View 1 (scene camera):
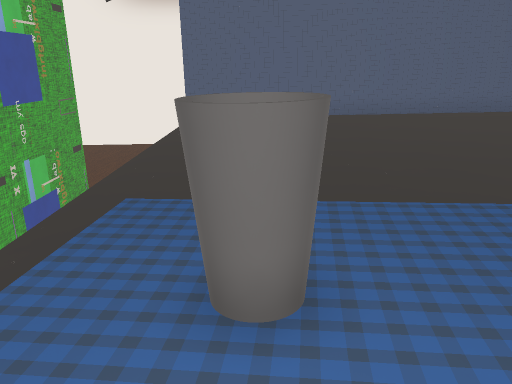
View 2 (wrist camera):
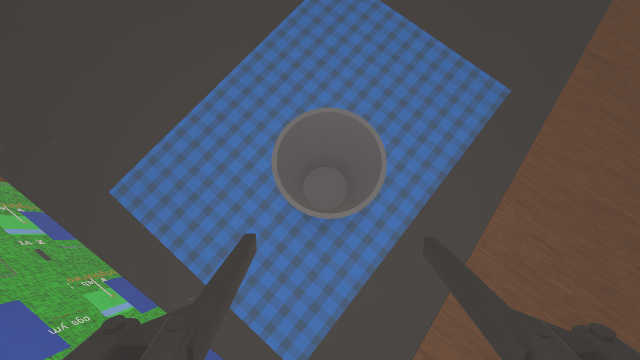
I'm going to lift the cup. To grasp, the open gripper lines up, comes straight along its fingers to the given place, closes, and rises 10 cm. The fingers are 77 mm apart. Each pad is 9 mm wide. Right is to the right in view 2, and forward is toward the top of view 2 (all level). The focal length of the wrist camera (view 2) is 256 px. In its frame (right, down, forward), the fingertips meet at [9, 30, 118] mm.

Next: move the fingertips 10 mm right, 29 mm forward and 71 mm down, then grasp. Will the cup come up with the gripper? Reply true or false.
false

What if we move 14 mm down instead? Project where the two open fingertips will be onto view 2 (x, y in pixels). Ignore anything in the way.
[262, 241] and [412, 244]

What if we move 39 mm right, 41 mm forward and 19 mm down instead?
[336, 167] and [472, 170]

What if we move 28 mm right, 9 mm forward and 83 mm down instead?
[317, 226] and [415, 228]
